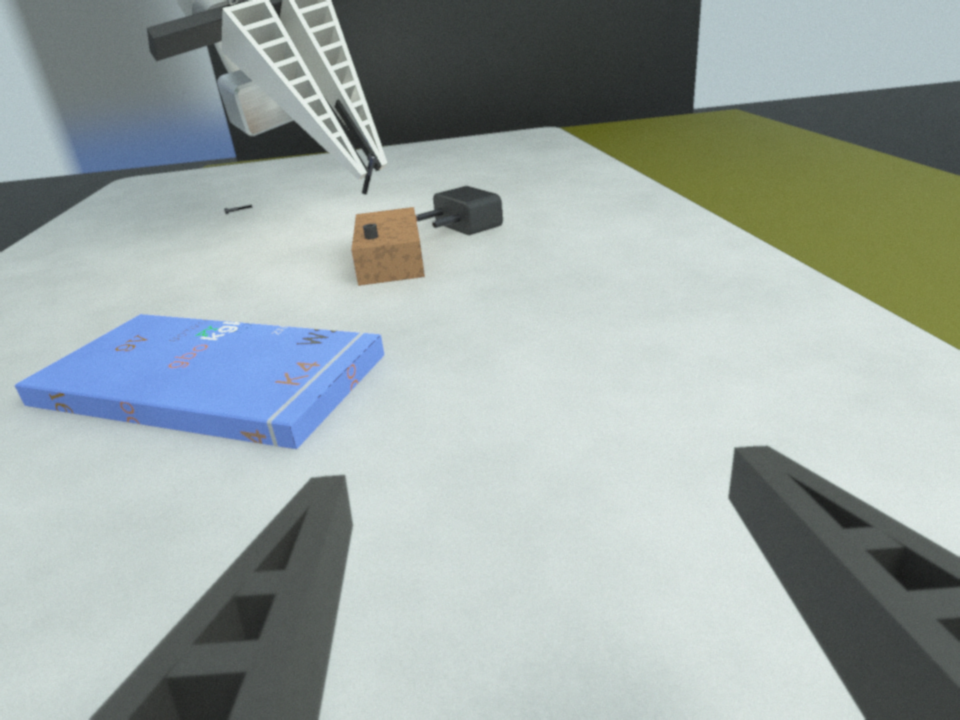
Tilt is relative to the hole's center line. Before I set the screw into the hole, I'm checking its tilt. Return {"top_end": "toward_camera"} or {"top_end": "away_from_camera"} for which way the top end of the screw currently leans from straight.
{"top_end": "toward_camera"}

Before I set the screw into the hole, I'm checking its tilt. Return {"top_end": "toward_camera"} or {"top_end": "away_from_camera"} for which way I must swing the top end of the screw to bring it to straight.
{"top_end": "away_from_camera"}

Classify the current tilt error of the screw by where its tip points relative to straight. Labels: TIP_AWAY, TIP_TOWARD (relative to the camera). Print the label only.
TIP_AWAY

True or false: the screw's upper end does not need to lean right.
true
